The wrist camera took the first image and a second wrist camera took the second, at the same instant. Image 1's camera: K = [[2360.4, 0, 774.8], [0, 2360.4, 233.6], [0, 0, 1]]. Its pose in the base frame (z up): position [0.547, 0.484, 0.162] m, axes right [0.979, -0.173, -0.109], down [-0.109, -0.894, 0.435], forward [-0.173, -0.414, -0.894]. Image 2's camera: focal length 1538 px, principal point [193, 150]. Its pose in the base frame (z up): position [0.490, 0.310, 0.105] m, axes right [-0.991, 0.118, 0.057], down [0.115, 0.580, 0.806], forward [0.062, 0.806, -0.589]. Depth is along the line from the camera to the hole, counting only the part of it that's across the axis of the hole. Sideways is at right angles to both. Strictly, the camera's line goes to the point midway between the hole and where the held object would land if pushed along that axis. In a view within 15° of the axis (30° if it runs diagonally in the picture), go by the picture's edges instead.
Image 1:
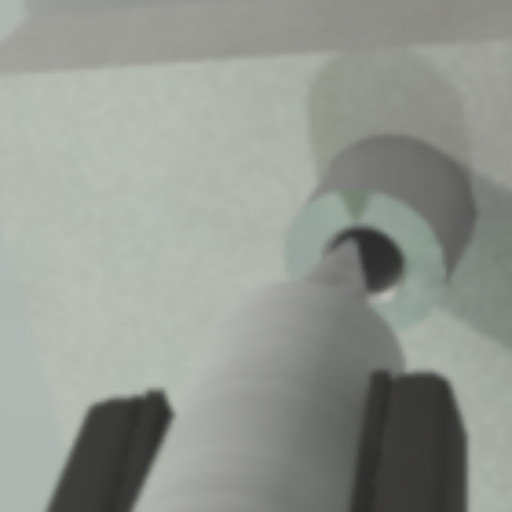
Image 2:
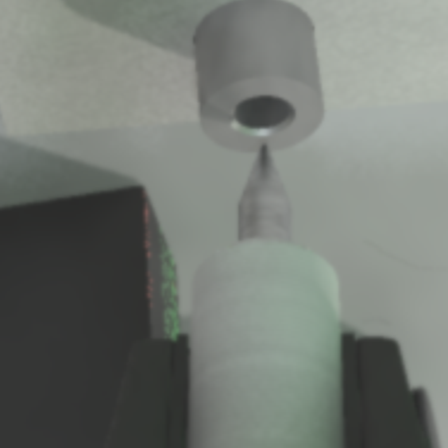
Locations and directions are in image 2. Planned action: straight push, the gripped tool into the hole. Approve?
No. Swing the gripped tool's back end 4° right and 4° away from the camera, pivoting on its tip. Move the gripped tool 2.4 mm toward the camera. Then slide it straight in.
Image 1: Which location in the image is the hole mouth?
[364, 264]
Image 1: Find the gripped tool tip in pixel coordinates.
[351, 242]
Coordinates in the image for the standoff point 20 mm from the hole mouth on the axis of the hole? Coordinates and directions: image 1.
[277, 411]
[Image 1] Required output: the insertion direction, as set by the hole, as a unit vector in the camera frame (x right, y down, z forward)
[0.11, -0.44, 0.89]
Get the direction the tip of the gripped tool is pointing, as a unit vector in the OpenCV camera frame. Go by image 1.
[0.02, -0.49, 0.87]
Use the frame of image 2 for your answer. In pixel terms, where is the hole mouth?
[262, 116]
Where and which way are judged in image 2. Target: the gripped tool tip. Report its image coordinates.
[264, 146]
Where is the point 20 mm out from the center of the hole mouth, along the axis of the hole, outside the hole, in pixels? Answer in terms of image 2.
[282, 309]
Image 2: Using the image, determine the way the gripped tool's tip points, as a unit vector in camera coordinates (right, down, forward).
[0.03, -0.76, 0.64]
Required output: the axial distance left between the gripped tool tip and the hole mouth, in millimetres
1.6 mm
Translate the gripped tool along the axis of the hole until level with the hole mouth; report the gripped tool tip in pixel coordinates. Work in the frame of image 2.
[262, 132]
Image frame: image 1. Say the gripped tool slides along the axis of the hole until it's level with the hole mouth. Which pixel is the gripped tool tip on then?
[358, 232]
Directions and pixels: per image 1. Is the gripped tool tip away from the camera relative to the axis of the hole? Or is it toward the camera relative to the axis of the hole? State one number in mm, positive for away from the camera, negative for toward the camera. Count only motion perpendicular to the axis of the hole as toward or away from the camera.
-1.9
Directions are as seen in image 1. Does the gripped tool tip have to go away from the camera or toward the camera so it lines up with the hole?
Away
